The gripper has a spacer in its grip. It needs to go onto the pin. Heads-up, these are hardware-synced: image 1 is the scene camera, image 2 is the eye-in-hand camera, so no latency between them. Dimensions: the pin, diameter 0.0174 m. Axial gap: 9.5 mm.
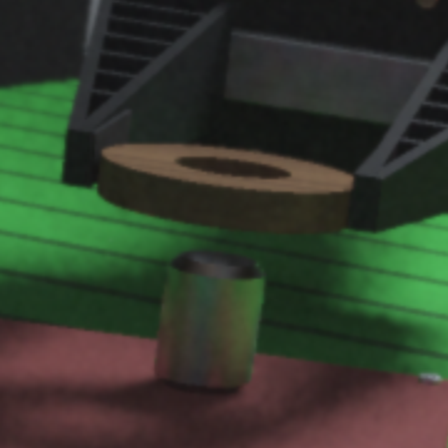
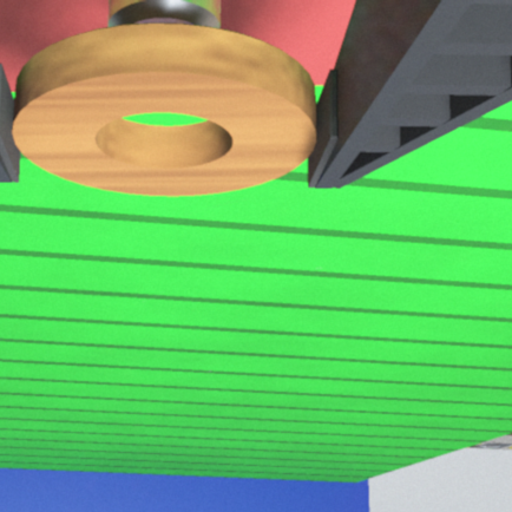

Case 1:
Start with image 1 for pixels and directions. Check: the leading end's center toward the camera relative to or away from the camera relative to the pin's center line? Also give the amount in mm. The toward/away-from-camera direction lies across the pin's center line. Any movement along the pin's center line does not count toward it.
0 mm
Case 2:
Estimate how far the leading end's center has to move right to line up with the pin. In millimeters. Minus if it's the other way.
0
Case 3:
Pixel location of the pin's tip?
(218, 258)
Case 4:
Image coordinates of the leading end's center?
(227, 207)
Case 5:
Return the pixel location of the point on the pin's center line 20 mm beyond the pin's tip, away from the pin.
(233, 149)
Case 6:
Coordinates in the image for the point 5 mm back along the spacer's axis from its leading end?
(231, 180)
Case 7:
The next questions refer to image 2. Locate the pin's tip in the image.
(163, 40)
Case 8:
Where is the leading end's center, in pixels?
(165, 97)
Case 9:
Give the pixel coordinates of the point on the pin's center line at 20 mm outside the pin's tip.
(161, 160)
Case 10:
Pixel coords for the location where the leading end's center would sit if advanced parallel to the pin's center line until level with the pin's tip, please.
(166, 41)
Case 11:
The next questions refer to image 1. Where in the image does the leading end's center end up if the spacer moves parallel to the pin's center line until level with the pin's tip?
(220, 258)
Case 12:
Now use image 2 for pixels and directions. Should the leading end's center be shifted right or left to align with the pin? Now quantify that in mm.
0 mm
